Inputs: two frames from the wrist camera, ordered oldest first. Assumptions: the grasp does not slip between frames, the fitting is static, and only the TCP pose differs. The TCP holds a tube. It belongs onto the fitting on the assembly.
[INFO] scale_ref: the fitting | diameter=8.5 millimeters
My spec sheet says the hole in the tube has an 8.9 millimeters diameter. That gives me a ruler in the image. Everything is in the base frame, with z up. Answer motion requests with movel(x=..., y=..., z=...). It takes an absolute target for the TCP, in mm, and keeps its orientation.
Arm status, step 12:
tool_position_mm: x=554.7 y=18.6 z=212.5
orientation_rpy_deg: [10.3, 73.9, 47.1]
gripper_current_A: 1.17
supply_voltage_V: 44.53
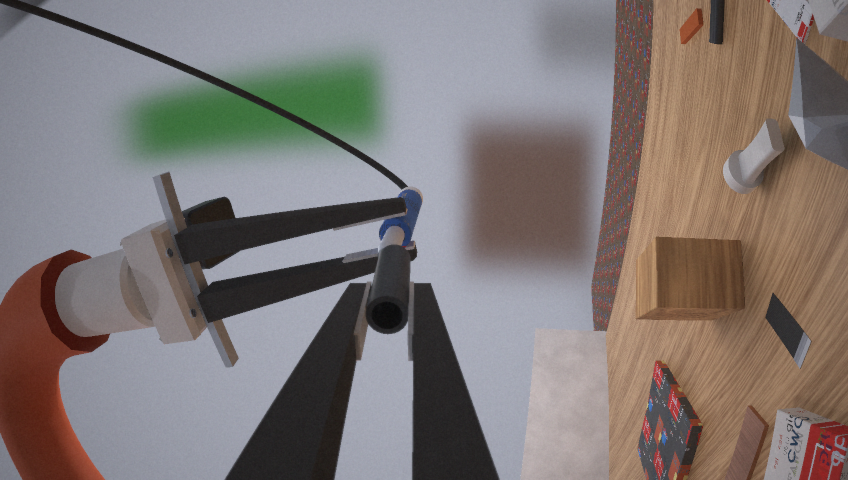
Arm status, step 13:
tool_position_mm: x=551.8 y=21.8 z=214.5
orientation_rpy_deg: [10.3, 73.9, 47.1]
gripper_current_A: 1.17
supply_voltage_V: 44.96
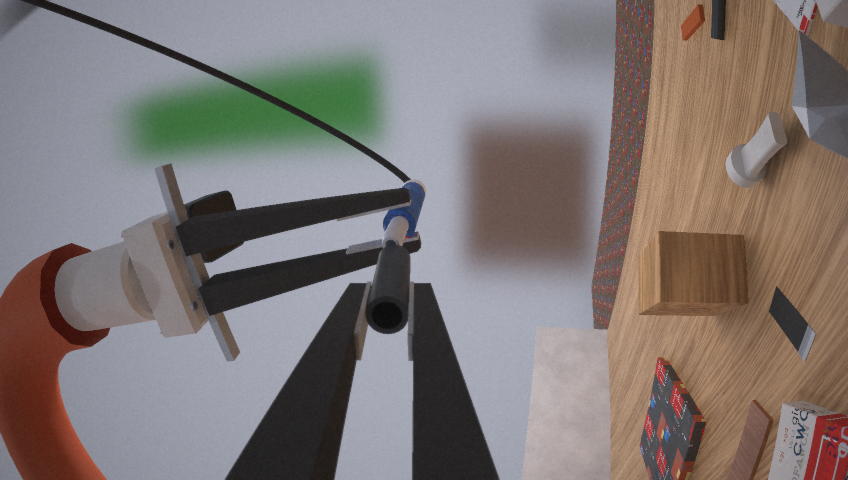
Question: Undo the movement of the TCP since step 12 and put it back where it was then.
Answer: movel(x=554.7, y=18.6, z=212.5)
